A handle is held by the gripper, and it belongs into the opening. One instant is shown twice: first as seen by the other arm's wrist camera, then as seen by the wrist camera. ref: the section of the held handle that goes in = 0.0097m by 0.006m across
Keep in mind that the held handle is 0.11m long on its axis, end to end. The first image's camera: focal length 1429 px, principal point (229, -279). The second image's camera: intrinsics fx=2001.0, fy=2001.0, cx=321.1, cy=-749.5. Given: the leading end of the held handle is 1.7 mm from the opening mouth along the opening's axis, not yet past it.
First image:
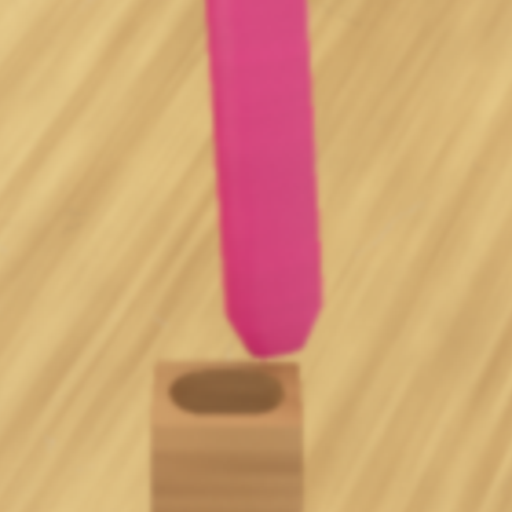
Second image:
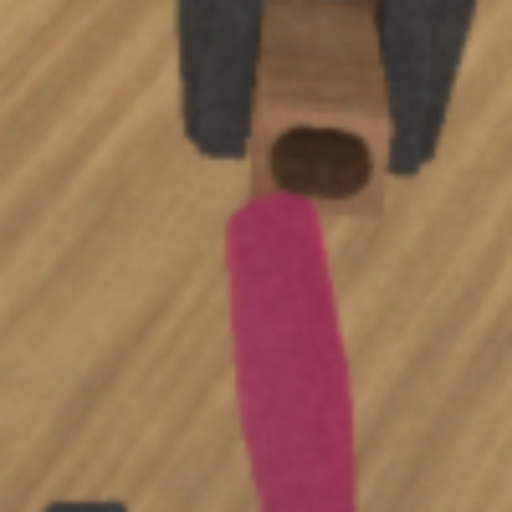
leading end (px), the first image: (276, 346)
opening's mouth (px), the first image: (226, 392)
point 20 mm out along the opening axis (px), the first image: (228, 185)
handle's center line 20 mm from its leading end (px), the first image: (264, 144)
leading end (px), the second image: (270, 213)
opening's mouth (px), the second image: (320, 162)
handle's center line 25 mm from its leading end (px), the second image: (286, 337)
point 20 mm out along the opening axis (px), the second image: (324, 247)
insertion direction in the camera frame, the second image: [-0.02, 0.06, 1.00]
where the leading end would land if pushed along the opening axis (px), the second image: (270, 206)
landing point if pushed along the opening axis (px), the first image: (276, 363)
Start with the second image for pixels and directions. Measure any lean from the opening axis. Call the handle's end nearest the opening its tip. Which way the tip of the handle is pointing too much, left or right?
It points too much to the left.
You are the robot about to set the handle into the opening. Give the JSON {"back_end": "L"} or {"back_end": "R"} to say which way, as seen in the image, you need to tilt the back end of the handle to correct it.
{"back_end": "L"}
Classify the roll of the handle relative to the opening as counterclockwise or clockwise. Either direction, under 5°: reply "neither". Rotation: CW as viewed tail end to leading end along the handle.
counterclockwise
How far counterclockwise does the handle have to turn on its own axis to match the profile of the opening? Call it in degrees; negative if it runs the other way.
-18
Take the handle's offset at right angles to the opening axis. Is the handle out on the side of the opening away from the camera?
Yes
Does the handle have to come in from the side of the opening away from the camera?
Yes
